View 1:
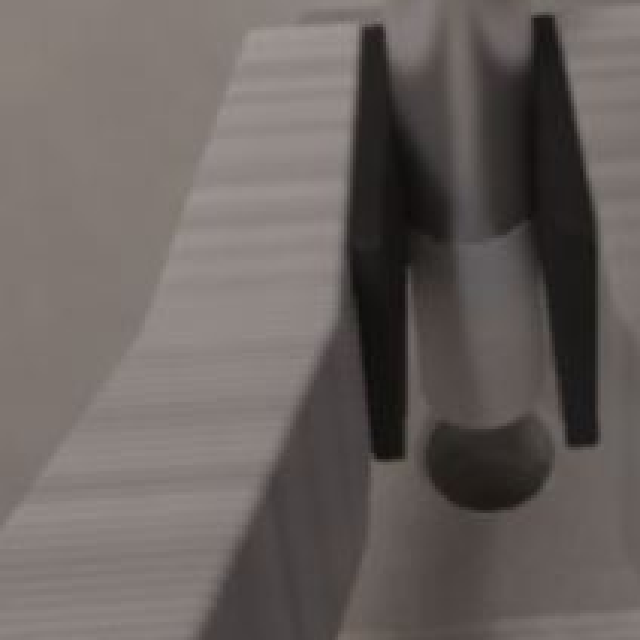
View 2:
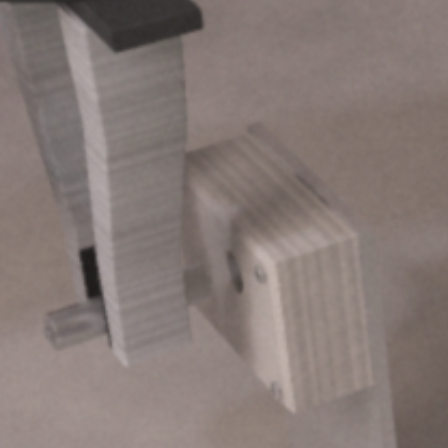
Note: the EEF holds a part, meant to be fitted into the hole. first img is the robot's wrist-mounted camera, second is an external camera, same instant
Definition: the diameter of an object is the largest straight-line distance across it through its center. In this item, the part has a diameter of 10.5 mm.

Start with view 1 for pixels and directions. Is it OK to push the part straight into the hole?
Yes. It's lined up and straight, so push it straight in.
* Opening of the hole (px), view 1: (489, 446)
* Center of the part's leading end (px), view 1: (482, 378)
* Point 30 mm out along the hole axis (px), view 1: (471, 165)
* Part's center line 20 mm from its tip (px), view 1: (469, 186)
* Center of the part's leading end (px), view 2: (206, 280)
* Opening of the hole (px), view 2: (233, 271)
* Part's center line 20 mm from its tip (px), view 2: (136, 303)
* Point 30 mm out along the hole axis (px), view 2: (129, 305)
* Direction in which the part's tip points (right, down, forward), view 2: [0.81, -0.31, 0.50]
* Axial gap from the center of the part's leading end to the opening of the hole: 8.0 mm
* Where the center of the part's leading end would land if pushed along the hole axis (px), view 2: (233, 271)
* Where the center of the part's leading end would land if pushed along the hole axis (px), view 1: (486, 446)
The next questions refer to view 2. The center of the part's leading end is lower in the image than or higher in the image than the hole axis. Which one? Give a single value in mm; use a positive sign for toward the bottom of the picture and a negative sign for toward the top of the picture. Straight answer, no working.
0.1
